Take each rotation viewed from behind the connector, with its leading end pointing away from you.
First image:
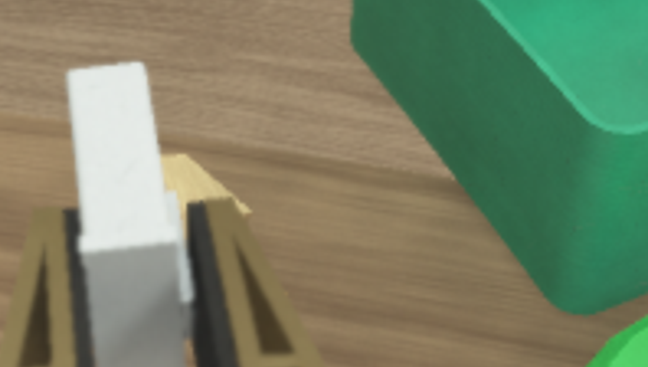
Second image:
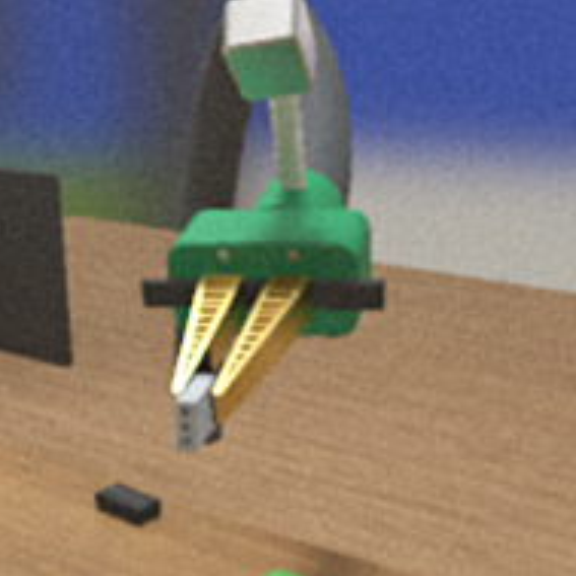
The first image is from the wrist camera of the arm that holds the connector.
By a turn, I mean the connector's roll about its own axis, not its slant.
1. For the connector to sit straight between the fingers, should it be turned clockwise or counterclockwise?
clockwise
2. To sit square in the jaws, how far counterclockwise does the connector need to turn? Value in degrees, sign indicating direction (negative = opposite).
-4
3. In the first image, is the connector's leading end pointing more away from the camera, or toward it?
away
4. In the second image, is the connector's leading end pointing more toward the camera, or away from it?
toward
